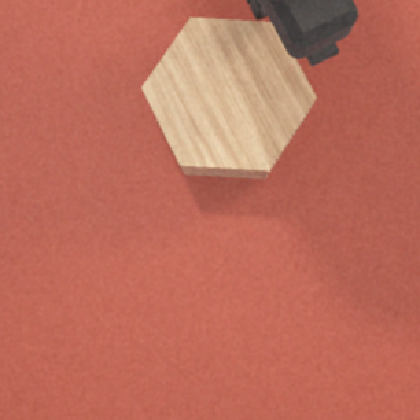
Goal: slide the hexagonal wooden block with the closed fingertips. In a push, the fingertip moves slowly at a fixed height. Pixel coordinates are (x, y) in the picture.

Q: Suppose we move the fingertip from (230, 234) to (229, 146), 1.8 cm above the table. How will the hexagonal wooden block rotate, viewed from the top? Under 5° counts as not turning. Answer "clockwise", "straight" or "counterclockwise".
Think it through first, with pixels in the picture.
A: In the picture, it goes mostly up.
The center of mass is at (228, 100).
The push's line passes through the center of mass.
Pushing up, through the center of mass, slides it with almost no turn.
Answer: straight
